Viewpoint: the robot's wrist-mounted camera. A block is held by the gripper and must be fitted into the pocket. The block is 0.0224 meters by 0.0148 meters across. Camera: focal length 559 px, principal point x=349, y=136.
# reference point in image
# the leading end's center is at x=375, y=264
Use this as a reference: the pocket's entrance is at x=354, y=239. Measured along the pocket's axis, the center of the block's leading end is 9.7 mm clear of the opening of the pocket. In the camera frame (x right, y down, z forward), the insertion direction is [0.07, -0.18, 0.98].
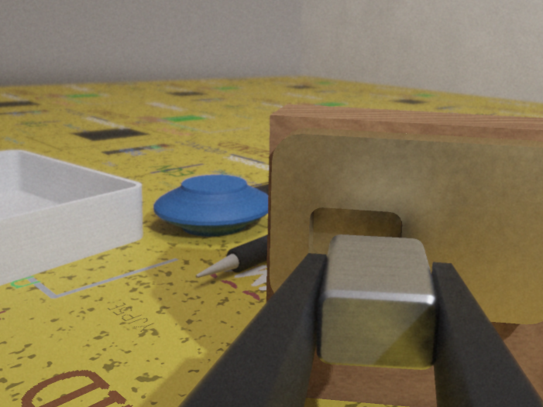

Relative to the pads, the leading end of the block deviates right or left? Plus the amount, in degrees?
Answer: left, 2 degrees

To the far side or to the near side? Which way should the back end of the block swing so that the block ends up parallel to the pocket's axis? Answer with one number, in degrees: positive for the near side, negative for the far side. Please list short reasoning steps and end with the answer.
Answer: If it were straight, the block would be seen about 23° from end-on
It's seen about 22° from end-on
Its back end leans 23 - 22 = 1° to the near side, so its leading end points to the far side
Answer: -1

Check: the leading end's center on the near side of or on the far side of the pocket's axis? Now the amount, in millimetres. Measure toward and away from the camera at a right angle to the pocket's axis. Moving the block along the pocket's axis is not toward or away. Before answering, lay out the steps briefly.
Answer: Leading end at x=375, y=264, pocket at x=354, y=239
Gap along the axis ≈ 9.7 mm
Pushed straight in, it lands at x=376, y=249
Its miss has a component of 6.7 px to the far side
Scale that way ≈ 3.7 px/mm
Offset = 6.7 / 3.7 = 1.8 mm
Answer: far side, 1.8 mm

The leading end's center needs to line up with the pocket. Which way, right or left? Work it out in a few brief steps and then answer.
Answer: Leading end at x=375, y=264, pocket at x=354, y=239
Gap along the axis ≈ 9.7 mm
Pushed straight in, it lands at x=376, y=249
Its miss has a component of 22.8 px right
Scale that way ≈ 3.91 px/mm
Offset = 22.8 / 3.91 = 5.8 mm
Answer: left

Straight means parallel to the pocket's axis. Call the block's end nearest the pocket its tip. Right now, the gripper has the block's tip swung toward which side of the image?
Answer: Left

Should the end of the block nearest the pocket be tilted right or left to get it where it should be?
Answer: right
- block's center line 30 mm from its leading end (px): x=377, y=326
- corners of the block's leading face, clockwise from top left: x=333, y=236, x=419, y=241, x=416, y=292, x=331, y=287
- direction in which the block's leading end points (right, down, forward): [0.03, -0.16, 0.99]
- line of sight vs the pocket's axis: 21 degrees
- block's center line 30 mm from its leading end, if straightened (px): x=370, y=329
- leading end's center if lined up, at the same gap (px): x=352, y=254
